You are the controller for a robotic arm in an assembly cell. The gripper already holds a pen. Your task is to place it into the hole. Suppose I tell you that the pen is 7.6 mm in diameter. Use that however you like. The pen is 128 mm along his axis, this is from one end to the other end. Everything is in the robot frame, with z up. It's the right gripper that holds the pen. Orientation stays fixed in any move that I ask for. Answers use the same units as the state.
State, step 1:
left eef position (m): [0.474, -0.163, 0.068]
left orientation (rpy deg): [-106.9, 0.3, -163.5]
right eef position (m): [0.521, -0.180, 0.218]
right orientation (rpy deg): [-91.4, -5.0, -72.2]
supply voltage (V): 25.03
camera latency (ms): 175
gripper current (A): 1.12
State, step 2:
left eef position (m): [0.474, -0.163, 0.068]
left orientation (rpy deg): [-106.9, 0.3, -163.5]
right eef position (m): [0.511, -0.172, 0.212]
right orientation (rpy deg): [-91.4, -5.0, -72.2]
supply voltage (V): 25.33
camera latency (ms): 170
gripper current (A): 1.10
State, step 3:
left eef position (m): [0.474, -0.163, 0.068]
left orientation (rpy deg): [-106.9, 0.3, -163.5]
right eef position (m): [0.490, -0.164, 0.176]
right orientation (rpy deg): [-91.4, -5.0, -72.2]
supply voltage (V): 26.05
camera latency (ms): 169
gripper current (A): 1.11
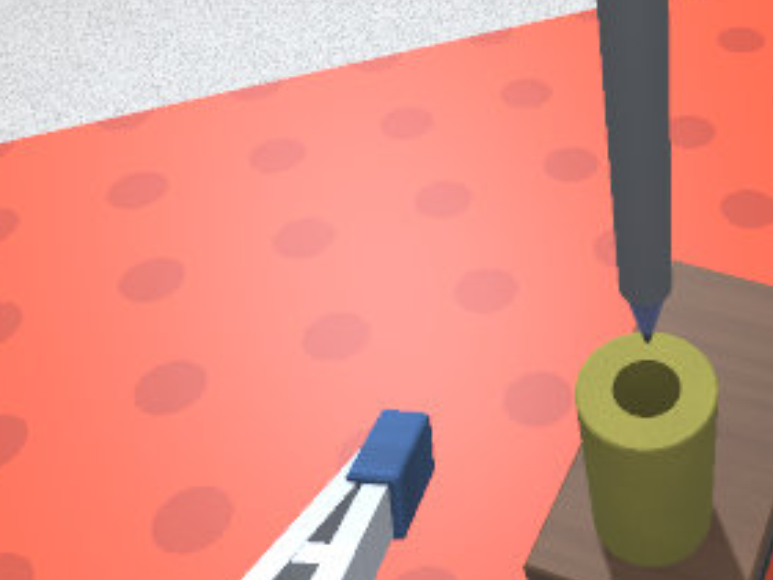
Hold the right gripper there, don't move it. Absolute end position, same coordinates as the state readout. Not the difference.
[0.490, -0.164, 0.176]
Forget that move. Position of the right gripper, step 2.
[0.511, -0.172, 0.212]
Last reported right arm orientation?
[-91.4, -5.0, -72.2]
